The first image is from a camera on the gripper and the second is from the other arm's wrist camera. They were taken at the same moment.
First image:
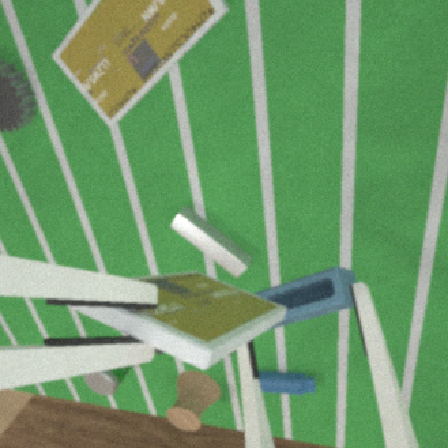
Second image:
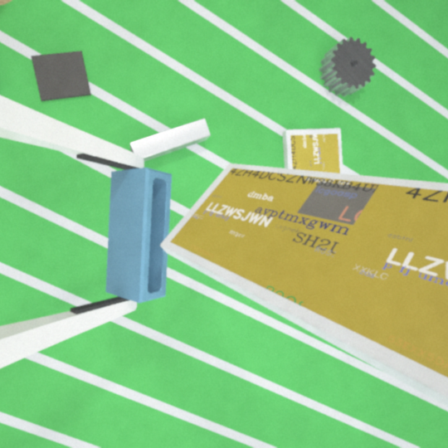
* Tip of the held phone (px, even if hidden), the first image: [238, 294]
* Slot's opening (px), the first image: [283, 301]
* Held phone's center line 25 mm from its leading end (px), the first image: [222, 299]
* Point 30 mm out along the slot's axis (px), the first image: [256, 298]
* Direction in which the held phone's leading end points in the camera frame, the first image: [0.35, -0.14, 0.93]
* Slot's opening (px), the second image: [157, 236]
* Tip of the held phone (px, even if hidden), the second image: [198, 206]
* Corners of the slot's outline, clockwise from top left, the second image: [153, 177], [167, 180], [161, 290], [147, 293]
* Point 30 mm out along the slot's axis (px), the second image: [206, 240]
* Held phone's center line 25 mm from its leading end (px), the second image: [238, 217]
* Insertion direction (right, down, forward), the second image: [-0.77, -0.06, 0.64]
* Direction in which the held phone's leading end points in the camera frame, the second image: [-0.59, -0.25, 0.77]
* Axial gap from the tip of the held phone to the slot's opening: 20 mm
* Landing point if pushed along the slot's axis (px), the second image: [168, 206]
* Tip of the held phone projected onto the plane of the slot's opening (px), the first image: [256, 296]

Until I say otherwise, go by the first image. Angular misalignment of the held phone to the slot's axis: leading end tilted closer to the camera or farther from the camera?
Farther

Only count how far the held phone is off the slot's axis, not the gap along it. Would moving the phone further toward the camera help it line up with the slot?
Yes

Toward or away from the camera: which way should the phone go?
Toward the camera

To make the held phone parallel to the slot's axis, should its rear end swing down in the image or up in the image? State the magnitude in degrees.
7° up

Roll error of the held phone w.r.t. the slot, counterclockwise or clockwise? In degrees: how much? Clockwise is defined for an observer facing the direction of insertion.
38° clockwise

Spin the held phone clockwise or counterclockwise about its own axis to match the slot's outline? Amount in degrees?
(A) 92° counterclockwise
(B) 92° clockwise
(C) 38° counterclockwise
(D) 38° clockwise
C

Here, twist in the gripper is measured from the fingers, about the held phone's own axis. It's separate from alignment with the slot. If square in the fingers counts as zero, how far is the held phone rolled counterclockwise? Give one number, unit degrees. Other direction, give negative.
-18

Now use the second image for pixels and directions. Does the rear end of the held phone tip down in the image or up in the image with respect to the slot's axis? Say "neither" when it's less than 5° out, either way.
Down

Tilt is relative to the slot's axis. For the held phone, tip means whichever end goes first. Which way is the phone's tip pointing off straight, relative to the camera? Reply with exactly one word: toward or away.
away

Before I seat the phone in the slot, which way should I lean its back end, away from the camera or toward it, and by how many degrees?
Away from the camera, by 12 degrees.
